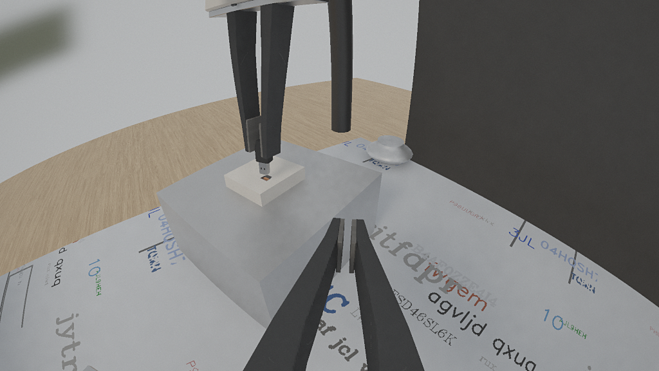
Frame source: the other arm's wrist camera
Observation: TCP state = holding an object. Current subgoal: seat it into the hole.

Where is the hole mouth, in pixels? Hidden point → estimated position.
(266, 177)
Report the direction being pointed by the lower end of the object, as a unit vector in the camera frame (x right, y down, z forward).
[-0.04, 0.86, 0.51]
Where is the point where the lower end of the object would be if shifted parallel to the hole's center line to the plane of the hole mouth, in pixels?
(266, 180)
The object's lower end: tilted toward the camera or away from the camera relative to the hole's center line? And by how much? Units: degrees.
Hard to tell from this view: probably between 14 degrees toward and 18 degrees away. A closer look or another angle would help.
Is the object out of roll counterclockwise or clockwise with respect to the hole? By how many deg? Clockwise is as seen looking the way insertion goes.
Hard to tell from this view: probably between 29 degrees clockwise and 25 degrees counterclockwise. I'd look again from closer, or from another side.
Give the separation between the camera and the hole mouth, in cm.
25.3 cm
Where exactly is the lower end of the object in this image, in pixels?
(265, 172)
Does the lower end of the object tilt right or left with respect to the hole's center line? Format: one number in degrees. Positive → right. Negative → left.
-2
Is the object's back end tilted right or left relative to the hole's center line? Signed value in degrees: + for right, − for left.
2
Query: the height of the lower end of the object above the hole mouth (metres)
0.008 m
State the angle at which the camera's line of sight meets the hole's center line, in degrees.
60 degrees
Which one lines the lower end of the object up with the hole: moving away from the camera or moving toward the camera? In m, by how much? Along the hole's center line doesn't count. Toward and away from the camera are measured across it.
Away, 0.005 m
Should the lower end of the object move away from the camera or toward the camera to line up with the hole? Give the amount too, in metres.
Away, 0.005 m
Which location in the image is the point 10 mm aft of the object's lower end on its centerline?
(264, 162)
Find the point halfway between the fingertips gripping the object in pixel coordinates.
(262, 151)
